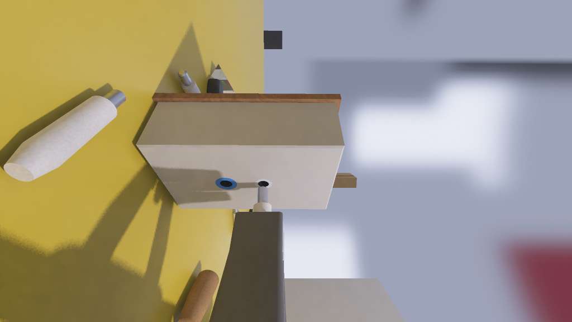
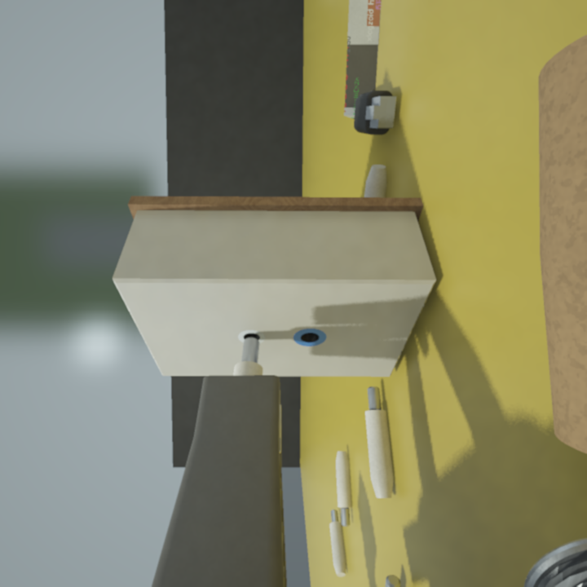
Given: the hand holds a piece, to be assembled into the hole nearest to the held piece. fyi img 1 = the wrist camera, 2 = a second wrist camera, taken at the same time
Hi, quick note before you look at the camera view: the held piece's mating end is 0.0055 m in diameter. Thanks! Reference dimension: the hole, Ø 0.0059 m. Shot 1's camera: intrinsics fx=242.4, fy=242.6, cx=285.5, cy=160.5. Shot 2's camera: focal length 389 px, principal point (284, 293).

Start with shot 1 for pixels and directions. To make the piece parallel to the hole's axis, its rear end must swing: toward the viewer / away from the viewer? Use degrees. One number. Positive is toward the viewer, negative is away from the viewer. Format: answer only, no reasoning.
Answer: 2.0

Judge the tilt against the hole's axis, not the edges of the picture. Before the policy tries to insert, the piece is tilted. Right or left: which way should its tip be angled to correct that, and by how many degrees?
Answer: Right, 2.3 degrees

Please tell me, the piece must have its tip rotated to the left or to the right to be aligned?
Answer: To the right.

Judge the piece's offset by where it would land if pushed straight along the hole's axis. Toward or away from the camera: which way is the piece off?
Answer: Away from the camera

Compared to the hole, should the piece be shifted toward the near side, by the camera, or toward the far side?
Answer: Toward the near side, 1.0 mm.

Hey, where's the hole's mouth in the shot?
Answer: (263, 183)

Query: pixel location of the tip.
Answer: (262, 187)

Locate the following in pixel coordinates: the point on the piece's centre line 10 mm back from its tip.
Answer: (262, 204)

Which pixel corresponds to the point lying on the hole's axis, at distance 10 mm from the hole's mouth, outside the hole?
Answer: (262, 200)

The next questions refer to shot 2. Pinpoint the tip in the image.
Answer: (251, 340)

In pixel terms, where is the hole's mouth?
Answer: (251, 337)

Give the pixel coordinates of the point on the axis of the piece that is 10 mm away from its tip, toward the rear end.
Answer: (249, 365)

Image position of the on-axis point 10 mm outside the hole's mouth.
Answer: (250, 363)

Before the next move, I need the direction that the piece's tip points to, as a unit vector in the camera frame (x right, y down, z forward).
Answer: [0.04, -0.76, 0.65]

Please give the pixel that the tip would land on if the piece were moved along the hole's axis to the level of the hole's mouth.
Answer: (252, 335)

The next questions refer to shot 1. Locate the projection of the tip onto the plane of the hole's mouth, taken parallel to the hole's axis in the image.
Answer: (263, 184)

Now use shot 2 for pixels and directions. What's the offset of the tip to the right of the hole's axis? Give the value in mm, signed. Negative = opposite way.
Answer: 0.1

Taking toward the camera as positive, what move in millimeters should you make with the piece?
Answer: -1.0 mm

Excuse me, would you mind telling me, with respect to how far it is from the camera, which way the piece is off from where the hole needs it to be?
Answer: Too near the camera
